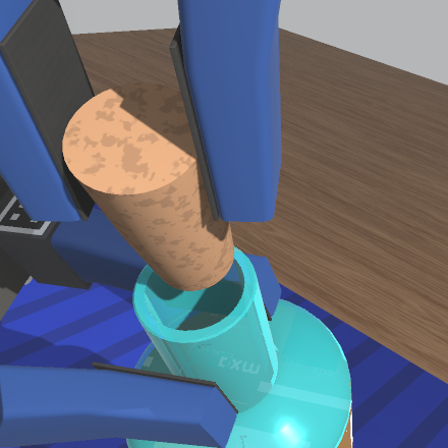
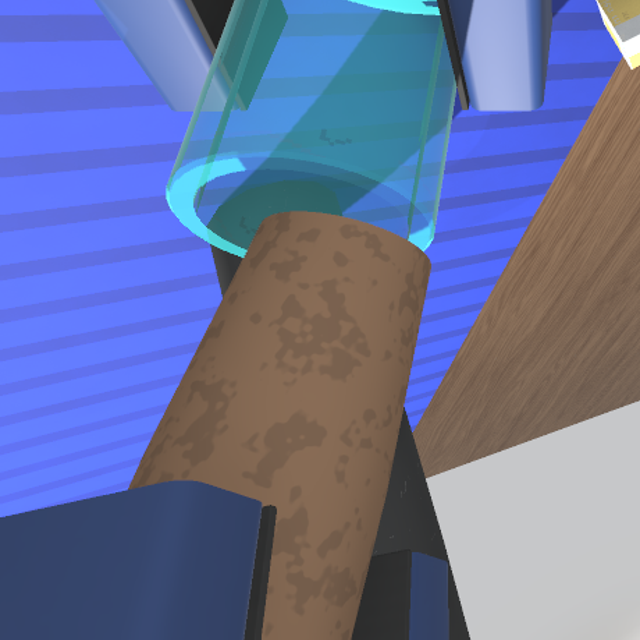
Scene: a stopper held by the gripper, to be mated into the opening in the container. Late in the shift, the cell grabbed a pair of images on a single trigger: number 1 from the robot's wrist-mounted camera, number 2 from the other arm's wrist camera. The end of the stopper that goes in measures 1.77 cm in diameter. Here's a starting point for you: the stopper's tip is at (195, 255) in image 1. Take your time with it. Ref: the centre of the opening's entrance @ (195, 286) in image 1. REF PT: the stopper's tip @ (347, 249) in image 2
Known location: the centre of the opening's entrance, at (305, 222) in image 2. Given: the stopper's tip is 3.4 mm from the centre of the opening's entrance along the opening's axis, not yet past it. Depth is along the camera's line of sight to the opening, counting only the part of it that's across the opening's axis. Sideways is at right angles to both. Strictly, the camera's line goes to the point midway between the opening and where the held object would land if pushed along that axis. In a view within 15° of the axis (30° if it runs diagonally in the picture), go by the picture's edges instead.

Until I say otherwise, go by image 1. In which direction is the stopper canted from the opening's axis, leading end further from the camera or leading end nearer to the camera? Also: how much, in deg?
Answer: 8° further

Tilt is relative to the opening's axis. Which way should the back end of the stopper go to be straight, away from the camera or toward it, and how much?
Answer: Away from the camera, 8 degrees.

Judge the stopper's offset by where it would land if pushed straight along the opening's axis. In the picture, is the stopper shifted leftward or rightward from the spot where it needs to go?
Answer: It's shifted rightward.

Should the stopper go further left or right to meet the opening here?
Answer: left

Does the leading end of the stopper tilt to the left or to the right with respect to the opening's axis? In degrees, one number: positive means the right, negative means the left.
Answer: +3

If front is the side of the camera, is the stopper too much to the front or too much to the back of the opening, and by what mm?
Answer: Too much to the back, 4.6 mm.

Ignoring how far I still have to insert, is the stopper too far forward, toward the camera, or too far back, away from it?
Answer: It's too far back.
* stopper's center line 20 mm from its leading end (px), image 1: (168, 201)
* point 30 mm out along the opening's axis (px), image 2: (212, 590)
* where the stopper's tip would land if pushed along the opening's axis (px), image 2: (355, 215)
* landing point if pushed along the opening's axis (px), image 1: (198, 264)
